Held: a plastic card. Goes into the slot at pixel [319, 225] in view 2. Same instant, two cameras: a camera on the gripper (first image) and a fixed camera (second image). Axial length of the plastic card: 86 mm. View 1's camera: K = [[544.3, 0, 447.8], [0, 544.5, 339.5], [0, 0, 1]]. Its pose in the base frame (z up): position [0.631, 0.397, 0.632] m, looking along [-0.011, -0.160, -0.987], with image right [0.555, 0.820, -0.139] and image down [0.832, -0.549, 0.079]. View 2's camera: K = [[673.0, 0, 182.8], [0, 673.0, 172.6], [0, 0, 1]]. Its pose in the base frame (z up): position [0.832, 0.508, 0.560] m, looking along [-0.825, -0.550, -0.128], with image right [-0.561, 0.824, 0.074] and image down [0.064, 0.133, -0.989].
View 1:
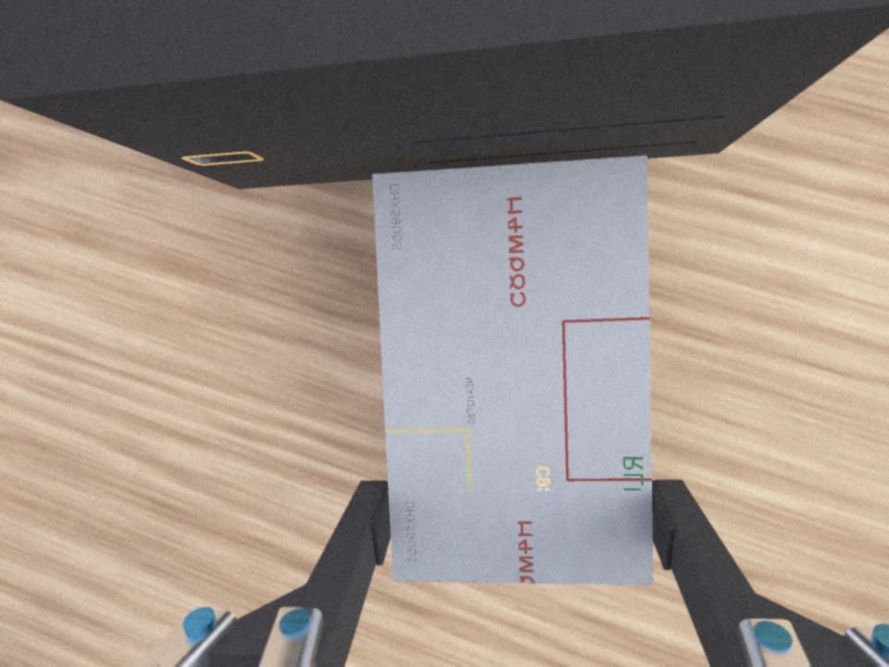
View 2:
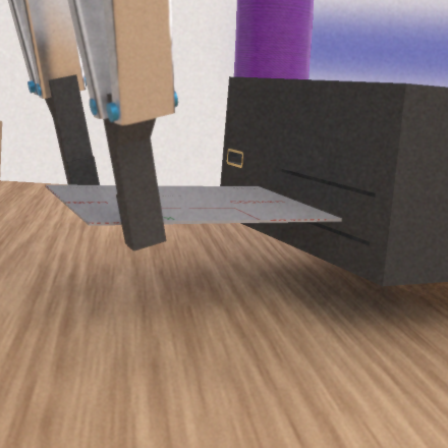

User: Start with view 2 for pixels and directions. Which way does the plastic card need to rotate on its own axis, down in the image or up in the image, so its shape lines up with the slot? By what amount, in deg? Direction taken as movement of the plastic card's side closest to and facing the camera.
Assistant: up, 2 deg

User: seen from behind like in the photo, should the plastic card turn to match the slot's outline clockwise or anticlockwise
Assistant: anticlockwise

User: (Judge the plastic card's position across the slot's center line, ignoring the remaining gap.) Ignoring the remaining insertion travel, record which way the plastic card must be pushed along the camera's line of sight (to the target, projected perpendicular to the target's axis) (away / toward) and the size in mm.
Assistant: Toward, 9.0 mm

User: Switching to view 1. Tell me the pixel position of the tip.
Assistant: [505, 165]

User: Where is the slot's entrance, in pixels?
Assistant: [557, 152]

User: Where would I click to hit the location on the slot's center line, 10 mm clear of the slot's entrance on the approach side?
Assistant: [559, 201]

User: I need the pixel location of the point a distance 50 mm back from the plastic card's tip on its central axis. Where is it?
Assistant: [514, 413]

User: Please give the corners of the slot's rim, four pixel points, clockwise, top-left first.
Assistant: [432, 161], [692, 141], [690, 143], [433, 163]

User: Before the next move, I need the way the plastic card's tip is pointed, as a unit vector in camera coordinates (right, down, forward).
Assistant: [-0.04, -1.00, -0.07]

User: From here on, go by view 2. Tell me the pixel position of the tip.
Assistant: [296, 202]

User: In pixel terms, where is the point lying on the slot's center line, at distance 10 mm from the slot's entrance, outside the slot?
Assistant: [295, 225]

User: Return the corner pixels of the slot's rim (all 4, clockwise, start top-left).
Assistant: [279, 209], [367, 241], [367, 245], [279, 212]

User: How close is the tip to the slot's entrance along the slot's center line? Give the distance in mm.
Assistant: 3.2 mm

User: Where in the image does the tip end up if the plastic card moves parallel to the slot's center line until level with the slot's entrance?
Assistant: [303, 202]

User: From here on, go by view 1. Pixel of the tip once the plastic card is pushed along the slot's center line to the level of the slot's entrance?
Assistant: [505, 148]

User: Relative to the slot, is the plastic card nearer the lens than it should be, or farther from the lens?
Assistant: Nearer
